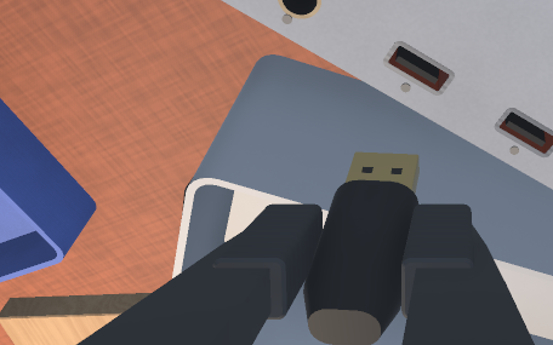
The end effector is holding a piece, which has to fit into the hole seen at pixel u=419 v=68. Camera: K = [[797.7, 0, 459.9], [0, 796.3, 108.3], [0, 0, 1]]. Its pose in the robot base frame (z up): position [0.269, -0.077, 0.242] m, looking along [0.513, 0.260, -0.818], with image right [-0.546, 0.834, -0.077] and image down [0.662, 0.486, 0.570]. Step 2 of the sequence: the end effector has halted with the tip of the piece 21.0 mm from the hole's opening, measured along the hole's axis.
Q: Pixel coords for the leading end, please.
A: (387, 162)

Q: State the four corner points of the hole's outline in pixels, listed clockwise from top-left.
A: (399, 44), (450, 75), (437, 91), (387, 62)

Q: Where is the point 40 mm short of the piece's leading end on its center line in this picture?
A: (345, 323)

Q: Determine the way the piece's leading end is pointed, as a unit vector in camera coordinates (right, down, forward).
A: [0.07, -0.53, 0.85]

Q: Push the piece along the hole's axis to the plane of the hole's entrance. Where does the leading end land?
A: (397, 107)

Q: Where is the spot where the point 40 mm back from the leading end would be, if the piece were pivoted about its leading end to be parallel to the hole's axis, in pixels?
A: (360, 316)

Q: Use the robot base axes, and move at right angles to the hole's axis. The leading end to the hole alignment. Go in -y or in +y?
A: -y

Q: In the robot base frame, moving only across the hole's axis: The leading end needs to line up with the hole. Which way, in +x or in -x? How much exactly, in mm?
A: -x, 10.1 mm

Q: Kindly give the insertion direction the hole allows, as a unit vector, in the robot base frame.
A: [0.11, 0.00, -0.99]

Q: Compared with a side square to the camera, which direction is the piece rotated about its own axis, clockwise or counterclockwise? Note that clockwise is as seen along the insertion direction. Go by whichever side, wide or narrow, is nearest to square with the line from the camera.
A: Counterclockwise

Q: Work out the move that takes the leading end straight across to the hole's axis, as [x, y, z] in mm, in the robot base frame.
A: [-10.1, -1.0, -1.1]

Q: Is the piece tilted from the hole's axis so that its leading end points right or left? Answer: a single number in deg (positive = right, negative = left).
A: 3

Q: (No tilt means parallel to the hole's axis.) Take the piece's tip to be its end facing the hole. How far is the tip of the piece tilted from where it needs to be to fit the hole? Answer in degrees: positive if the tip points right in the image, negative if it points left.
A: +3°

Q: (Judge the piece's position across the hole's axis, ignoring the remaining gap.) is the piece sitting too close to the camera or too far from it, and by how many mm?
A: too far from the camera, 9.7 mm

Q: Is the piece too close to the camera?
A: No.

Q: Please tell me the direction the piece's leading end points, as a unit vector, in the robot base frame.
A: [0.05, 0.03, -1.00]

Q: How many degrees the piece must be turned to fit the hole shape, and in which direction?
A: 33° clockwise

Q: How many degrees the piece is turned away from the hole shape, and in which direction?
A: 33° counterclockwise

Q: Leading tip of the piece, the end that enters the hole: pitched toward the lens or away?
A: Toward the lens
